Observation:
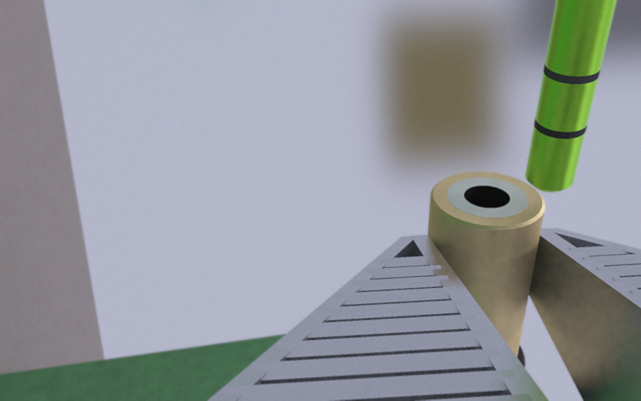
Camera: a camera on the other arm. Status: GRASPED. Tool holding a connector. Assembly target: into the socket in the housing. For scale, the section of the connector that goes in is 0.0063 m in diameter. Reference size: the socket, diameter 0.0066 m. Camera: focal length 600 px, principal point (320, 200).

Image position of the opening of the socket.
(486, 196)

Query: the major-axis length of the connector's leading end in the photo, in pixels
34 px

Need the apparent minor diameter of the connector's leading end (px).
18 px

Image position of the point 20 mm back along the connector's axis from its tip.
(576, 45)

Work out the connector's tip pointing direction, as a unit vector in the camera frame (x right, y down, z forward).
[0.05, 0.80, 0.59]

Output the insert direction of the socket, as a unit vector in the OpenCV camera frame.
[0.03, 0.86, 0.52]

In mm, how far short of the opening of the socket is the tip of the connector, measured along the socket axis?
3.3 mm

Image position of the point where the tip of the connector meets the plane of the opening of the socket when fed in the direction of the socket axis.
(544, 203)

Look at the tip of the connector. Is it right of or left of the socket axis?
Right

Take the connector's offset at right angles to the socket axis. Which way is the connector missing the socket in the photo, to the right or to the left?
It's missing it to the right.

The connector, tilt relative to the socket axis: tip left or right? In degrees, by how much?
Left, 1 deg

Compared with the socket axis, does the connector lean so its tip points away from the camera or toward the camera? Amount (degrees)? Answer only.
Away, 5 deg

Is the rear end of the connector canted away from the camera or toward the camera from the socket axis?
Toward

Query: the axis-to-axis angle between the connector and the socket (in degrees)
5 deg
